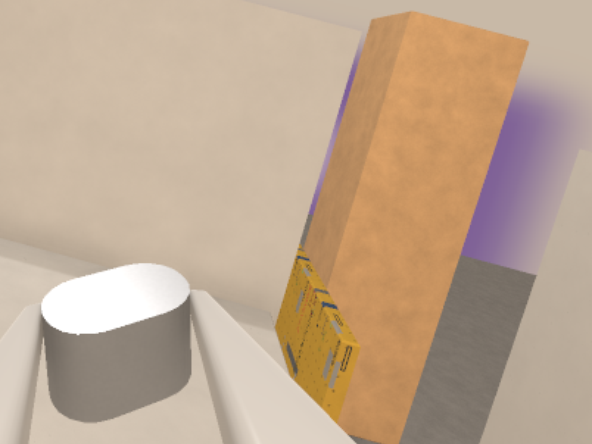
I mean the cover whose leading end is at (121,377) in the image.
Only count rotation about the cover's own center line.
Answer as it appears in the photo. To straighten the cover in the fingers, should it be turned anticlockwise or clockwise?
Clockwise
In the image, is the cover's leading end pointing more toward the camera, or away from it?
Away
